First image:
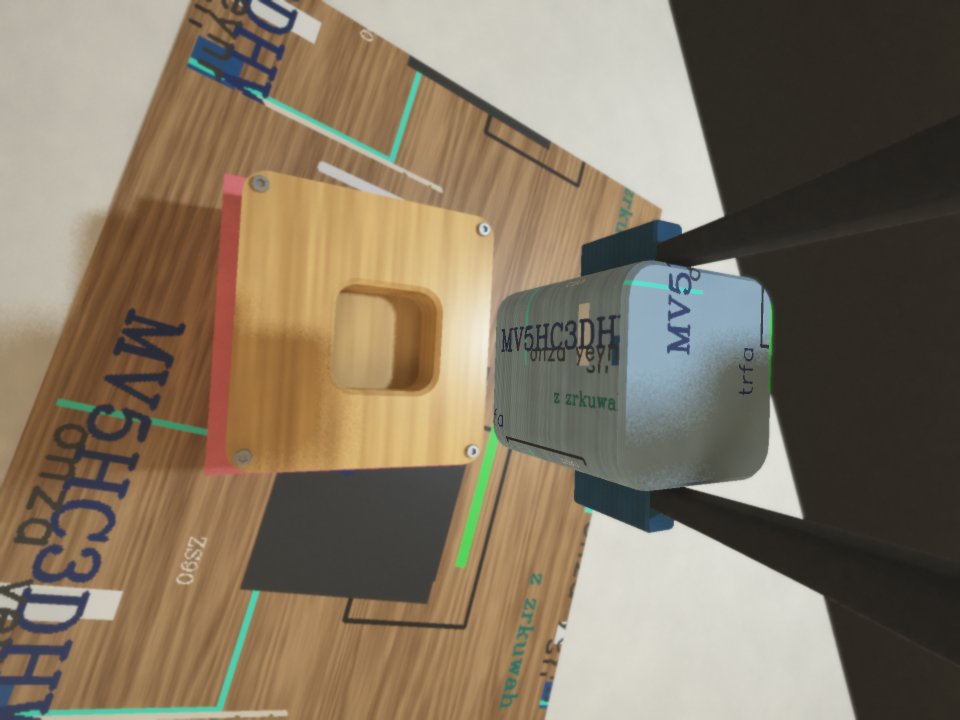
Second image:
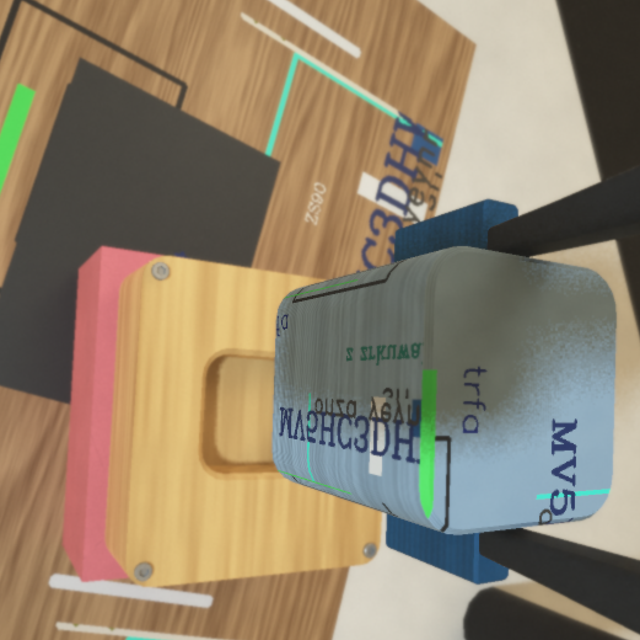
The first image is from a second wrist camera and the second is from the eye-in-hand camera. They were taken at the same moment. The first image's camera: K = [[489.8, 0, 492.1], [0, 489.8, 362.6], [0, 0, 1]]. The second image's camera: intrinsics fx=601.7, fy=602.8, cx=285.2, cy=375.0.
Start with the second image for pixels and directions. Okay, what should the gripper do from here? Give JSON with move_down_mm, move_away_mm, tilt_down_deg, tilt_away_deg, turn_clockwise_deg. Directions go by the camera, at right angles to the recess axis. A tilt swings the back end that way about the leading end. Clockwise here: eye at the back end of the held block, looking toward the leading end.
{"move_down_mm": 9.6, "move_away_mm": 21.1, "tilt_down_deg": 0, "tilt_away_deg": 0, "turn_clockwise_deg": 1}

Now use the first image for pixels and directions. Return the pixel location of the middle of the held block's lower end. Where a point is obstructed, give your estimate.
[559, 372]

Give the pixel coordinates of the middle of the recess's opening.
[388, 338]

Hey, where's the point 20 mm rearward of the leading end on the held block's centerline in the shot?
[612, 374]

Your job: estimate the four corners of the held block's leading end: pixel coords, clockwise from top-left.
[498, 294], [616, 307], [612, 441], [493, 446]

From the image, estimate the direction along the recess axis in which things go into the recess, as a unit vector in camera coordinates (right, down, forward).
[-0.46, 0.00, 0.89]

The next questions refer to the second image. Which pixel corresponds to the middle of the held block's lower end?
[355, 386]

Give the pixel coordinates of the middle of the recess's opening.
[261, 415]

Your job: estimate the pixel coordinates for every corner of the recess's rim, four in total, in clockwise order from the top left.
[209, 352], [315, 360], [309, 472], [202, 474]

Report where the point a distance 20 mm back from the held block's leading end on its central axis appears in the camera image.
[419, 388]

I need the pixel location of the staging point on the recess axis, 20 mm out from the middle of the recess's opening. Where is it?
[288, 418]

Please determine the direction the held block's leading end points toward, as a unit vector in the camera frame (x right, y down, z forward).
[-0.46, 0.00, 0.89]

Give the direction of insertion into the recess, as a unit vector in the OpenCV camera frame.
[-0.46, 0.00, 0.89]

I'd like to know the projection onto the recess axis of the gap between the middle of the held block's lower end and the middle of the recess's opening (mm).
87.6

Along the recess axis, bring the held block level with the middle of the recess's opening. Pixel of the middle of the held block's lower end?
[207, 381]

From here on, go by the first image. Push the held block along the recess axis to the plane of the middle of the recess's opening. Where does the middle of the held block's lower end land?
[435, 368]
